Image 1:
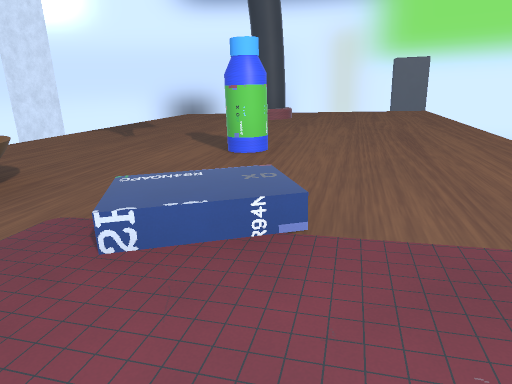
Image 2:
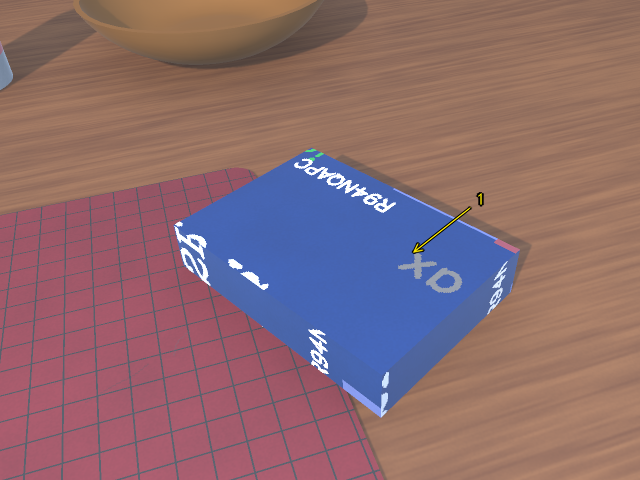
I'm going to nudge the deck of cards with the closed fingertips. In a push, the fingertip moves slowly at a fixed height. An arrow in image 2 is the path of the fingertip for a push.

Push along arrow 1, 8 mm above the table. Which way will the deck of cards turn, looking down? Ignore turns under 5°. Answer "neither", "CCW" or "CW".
CW
